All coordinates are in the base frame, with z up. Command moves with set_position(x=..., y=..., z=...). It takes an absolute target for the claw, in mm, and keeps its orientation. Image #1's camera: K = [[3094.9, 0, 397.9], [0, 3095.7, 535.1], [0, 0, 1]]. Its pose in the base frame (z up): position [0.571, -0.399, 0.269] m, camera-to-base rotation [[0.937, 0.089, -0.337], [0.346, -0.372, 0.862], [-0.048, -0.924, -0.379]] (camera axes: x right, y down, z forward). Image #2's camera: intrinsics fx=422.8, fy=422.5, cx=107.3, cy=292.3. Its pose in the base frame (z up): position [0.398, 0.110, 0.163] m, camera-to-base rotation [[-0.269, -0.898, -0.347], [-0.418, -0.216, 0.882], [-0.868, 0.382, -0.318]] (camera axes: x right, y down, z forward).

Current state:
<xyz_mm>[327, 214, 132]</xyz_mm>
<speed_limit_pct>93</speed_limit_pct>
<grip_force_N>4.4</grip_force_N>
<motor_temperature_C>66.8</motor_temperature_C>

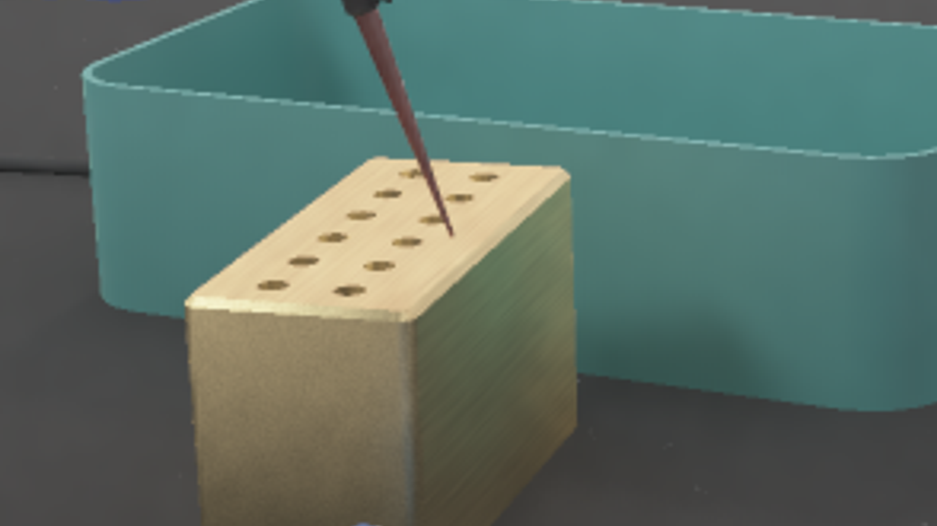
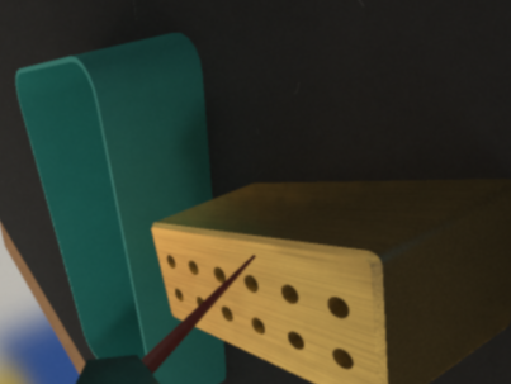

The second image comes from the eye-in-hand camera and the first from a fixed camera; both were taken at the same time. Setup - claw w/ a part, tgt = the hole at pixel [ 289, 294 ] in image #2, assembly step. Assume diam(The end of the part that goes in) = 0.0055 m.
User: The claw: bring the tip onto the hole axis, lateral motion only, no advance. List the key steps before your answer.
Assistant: Now at [327, 214, 132]
Move by [-15, -8, 0]
x: 327 - 15 = 312
y: 214 - 8 = 206
z: 132 + 0 = 132
=> set_position(x=312, y=206, z=132)
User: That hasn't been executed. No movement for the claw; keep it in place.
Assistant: set_position(x=327, y=214, z=132)
